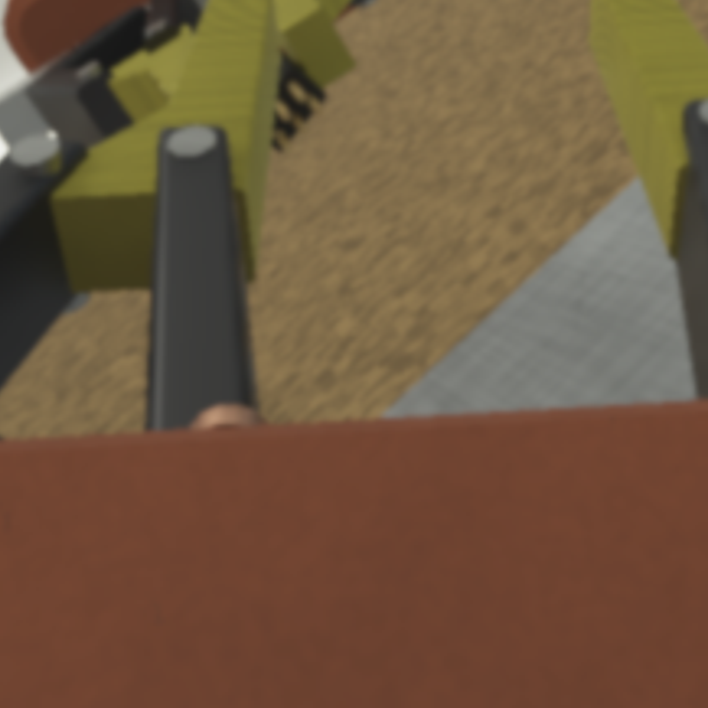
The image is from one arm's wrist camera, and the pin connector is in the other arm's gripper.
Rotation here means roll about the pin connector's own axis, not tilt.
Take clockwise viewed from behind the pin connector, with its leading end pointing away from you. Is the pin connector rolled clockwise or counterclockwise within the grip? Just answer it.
Clockwise
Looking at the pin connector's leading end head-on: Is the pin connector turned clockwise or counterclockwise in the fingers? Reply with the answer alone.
Counterclockwise
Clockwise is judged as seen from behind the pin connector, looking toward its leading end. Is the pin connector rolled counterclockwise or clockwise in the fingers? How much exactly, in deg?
18 degrees clockwise
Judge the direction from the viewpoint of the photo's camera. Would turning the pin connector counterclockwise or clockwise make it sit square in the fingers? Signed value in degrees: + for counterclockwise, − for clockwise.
-18
